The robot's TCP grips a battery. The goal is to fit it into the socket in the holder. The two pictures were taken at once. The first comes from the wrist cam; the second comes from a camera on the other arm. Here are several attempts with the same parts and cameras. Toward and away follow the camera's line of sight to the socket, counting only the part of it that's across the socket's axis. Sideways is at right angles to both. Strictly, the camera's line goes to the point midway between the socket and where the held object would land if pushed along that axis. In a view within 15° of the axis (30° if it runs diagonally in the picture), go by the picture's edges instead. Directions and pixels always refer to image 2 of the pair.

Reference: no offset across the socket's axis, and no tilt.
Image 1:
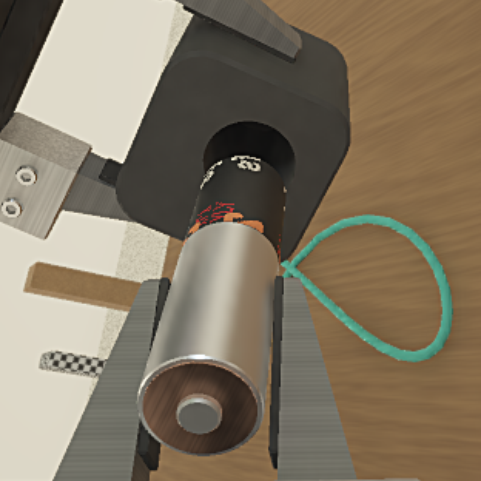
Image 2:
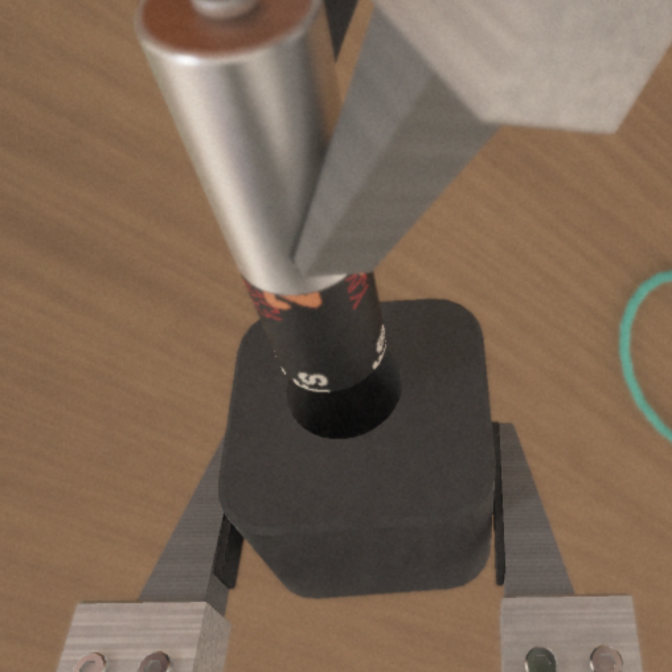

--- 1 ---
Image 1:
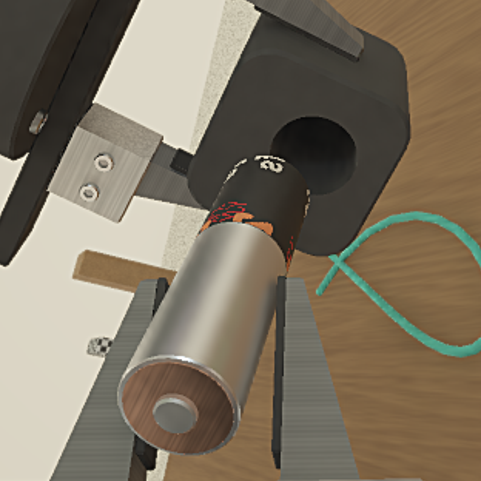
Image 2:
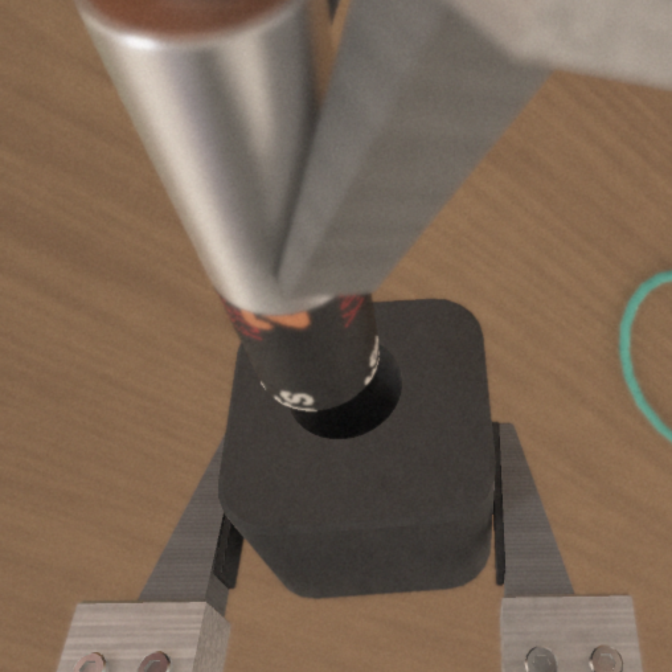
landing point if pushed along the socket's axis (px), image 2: (343,428)
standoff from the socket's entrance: 20 mm

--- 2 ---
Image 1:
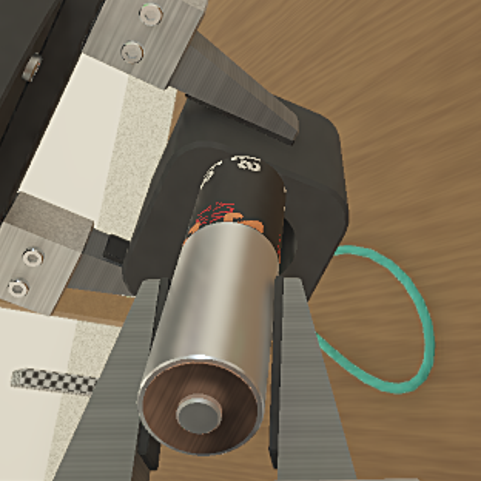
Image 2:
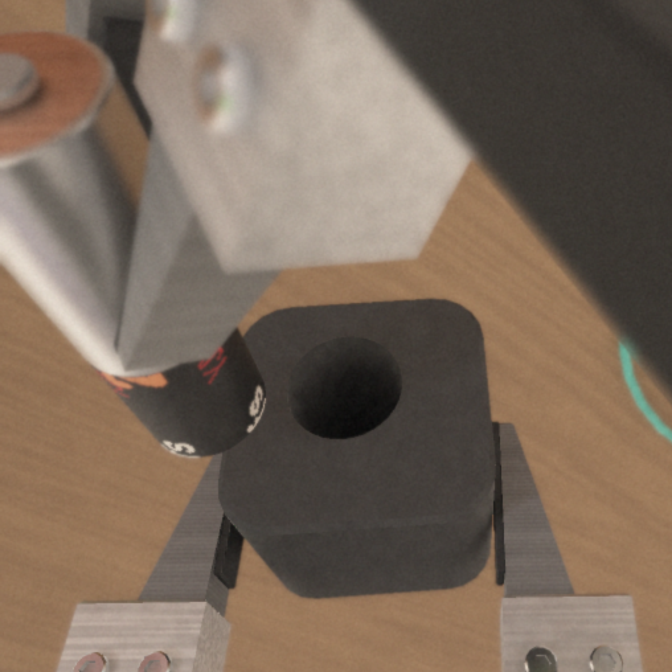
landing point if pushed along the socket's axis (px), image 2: (232,441)
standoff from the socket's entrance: 11 mm

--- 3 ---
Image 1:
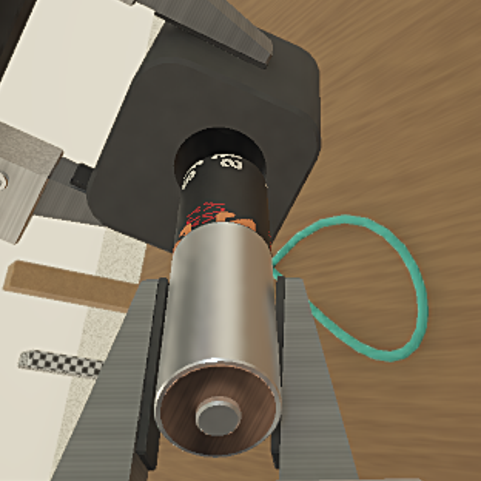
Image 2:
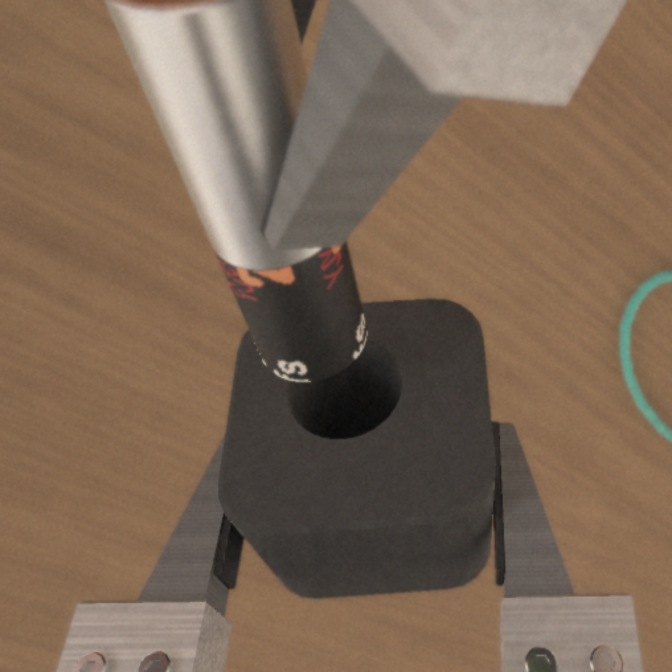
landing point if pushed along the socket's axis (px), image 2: (328,380)
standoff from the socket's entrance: 12 mm

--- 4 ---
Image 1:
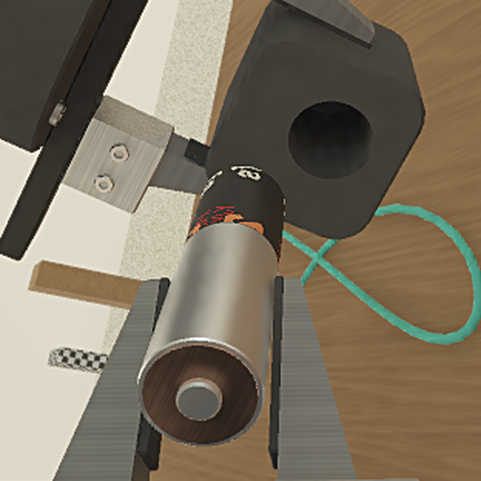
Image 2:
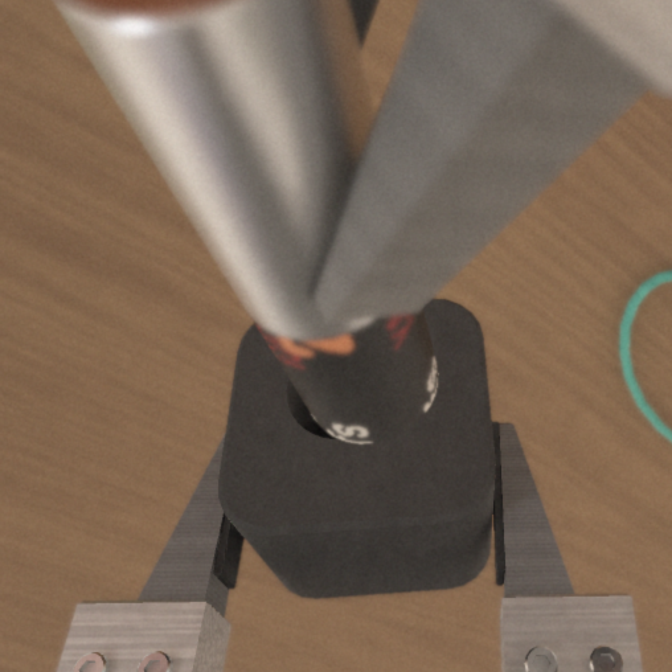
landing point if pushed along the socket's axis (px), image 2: (393,468)
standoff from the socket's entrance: 24 mm

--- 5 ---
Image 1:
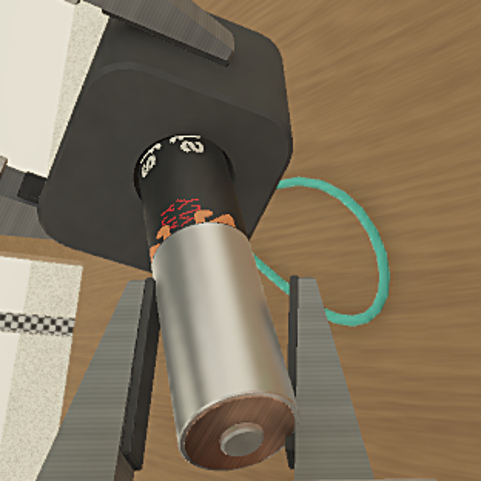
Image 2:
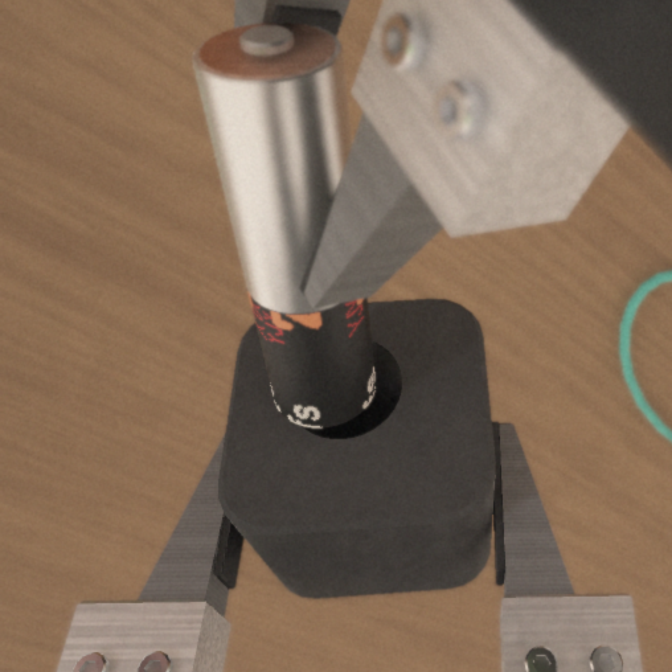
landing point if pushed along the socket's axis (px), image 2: (327,394)
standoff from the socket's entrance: 2 mm
